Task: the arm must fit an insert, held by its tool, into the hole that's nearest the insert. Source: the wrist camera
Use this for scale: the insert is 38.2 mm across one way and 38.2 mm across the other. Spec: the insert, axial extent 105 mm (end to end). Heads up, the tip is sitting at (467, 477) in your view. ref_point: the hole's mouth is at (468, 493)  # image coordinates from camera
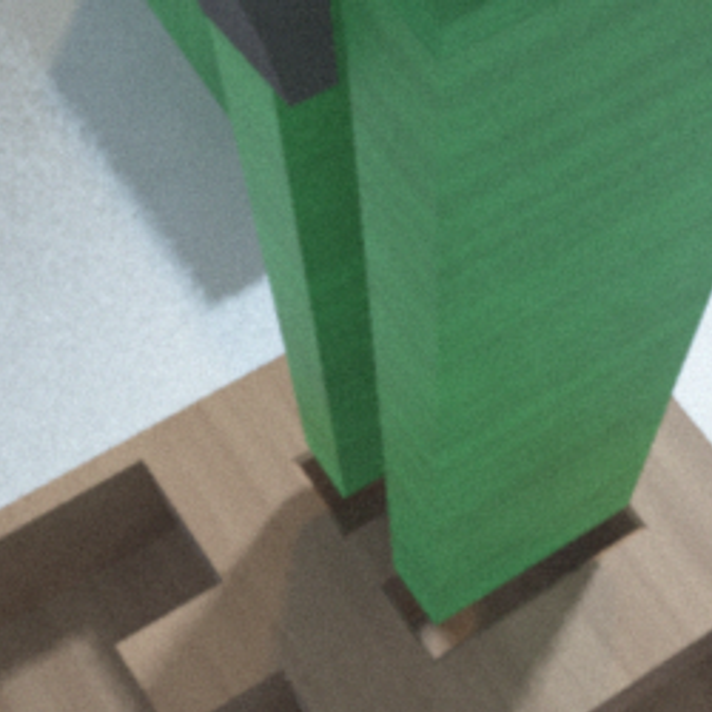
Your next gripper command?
It's lined up and straight, so push it straight in.
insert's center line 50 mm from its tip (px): (480, 277)
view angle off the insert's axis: 27.9°
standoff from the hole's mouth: 6.1 mm
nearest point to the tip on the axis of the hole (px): (469, 476)
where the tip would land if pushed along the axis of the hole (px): (466, 494)
